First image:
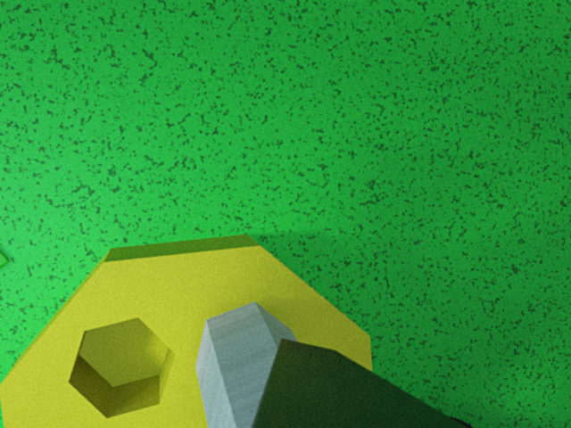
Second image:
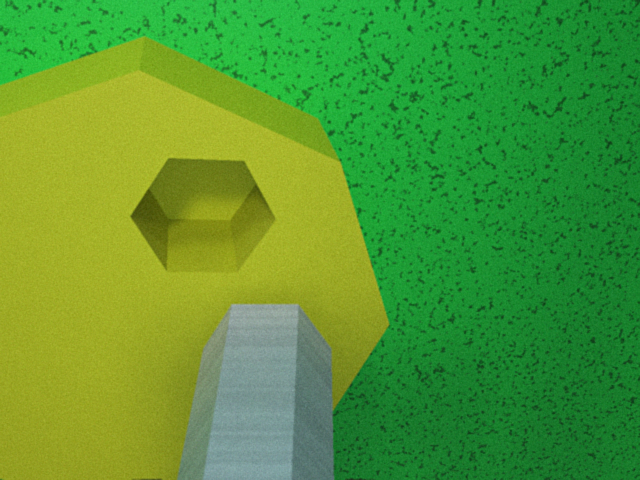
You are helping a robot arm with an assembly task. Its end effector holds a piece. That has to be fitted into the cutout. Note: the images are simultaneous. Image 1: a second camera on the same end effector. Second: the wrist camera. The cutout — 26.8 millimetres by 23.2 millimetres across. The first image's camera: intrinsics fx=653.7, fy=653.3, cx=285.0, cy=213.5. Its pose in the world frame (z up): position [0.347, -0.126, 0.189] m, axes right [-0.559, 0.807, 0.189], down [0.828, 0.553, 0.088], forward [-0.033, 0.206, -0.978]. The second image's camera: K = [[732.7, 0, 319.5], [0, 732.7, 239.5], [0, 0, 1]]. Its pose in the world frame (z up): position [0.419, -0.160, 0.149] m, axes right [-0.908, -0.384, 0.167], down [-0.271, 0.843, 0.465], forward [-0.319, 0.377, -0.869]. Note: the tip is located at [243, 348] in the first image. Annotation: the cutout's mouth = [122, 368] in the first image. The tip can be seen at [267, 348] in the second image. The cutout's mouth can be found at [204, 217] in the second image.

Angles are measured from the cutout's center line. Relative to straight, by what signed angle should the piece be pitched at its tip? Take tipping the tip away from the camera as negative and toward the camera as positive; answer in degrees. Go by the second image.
-4.2°
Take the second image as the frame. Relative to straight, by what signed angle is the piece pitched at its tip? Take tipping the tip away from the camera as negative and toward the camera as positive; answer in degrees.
+4.2°
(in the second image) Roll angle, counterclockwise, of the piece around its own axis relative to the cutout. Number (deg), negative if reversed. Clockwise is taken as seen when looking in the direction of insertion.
6.5
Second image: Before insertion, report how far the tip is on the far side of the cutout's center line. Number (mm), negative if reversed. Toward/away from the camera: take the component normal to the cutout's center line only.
29.2
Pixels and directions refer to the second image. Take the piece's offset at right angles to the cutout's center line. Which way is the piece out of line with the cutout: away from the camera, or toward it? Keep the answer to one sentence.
It is out of line away from the camera.
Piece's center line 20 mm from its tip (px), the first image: [259, 389]
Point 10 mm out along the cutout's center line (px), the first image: [120, 381]
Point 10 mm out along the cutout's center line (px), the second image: [206, 243]
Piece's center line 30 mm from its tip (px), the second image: [256, 467]
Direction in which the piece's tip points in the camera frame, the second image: [0.00, -0.54, 0.84]
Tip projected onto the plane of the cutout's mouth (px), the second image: [265, 339]
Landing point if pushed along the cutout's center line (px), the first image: [242, 344]
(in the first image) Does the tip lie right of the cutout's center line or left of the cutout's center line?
Right
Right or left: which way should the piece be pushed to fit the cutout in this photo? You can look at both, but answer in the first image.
It should be pushed to the left.
